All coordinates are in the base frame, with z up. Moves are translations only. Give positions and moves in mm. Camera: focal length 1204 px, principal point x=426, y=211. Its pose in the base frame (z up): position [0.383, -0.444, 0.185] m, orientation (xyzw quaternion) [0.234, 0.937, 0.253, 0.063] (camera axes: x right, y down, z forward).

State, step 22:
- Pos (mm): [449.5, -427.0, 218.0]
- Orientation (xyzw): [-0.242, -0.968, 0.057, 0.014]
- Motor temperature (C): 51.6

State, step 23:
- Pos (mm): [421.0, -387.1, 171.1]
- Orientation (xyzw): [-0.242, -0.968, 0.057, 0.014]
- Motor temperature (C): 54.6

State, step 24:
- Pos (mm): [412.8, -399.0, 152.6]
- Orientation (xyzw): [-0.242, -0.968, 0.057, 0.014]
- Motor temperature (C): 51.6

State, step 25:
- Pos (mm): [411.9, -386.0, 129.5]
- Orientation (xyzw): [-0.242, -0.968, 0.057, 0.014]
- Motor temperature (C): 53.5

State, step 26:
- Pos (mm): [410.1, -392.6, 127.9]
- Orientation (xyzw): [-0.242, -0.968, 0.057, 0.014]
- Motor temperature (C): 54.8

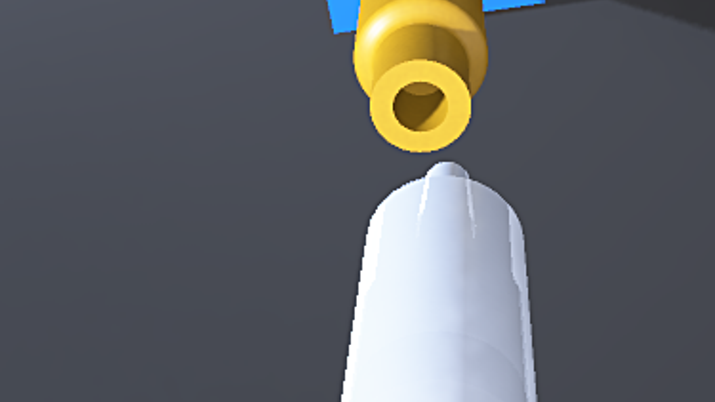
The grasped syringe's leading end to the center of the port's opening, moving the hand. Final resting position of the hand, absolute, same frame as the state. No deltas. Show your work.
Now at [410.1, -392.6, 127.9]
Move by [3.1, -0.3, -20.6]
x: 410.1 + 3.1 = 413.2
y: -392.6 - 0.3 = -392.9
z: 127.9 - 20.6 = 107.3
=> [413.2, -392.9, 107.3]

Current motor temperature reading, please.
54.8 C

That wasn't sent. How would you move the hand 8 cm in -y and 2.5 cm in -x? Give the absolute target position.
[385.1, -472.6, 127.9]

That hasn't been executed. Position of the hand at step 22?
[449.5, -427.0, 218.0]
